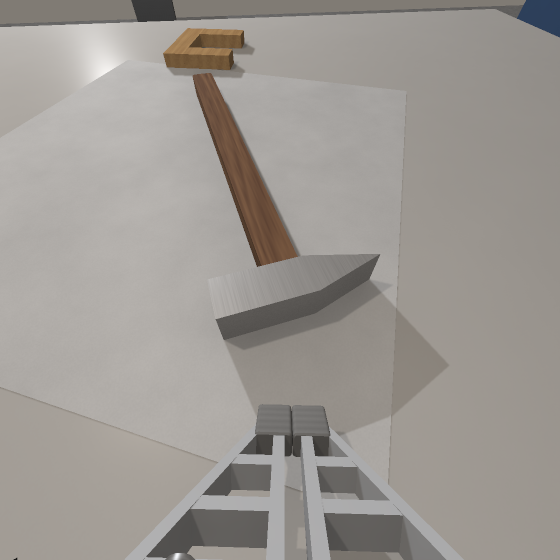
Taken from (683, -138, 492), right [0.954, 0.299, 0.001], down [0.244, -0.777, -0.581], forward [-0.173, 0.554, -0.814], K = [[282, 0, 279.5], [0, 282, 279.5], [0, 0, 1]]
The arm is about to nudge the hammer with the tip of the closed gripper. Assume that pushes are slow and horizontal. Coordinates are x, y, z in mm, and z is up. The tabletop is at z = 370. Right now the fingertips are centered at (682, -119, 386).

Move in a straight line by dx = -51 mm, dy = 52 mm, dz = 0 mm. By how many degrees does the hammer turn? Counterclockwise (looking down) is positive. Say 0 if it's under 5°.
-27
